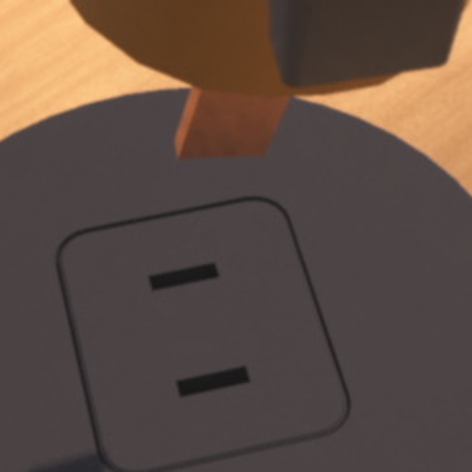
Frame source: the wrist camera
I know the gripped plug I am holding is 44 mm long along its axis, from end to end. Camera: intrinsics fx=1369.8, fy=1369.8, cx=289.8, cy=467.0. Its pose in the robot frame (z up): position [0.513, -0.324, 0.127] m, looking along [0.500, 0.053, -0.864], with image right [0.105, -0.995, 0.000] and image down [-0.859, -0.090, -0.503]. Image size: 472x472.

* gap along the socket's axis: 34.4 mm
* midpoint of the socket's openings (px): (198, 327)
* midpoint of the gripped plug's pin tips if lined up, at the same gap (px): (171, 51)
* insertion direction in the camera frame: [0.00, 0.50, 0.86]
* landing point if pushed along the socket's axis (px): (224, 346)
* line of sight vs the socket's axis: 36.2°
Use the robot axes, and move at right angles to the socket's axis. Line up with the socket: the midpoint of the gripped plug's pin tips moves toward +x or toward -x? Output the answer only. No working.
+x
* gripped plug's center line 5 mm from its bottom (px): (218, 33)
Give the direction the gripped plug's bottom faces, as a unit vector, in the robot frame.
[0.20, 0.26, -0.94]
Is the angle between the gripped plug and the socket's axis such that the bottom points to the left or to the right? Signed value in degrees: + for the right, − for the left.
-12.5
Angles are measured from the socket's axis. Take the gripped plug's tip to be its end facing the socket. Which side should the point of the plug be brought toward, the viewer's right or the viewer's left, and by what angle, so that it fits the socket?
The viewer's right, 12.5°
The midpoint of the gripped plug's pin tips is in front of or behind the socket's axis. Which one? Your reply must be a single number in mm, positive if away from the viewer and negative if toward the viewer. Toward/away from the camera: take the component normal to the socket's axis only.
-2.4
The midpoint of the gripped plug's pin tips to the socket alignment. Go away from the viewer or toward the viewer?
away
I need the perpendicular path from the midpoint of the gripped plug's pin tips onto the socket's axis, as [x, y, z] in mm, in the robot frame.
[1.9, 2.8, 0.0]
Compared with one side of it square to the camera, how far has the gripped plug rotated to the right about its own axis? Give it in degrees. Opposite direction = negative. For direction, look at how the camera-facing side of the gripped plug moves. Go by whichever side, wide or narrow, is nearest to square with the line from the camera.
24.6
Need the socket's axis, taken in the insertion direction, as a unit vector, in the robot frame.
[0.00, 0.00, -1.00]
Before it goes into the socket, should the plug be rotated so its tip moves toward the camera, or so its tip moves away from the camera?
It should be rotated so its tip moves toward the camera.
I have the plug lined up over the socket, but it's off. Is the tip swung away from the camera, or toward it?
Away from the camera.
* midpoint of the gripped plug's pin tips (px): (204, 72)
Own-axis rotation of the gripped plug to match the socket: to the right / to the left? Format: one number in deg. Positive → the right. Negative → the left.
3.1
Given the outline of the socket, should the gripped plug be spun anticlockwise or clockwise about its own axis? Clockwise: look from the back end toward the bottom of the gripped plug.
anticlockwise
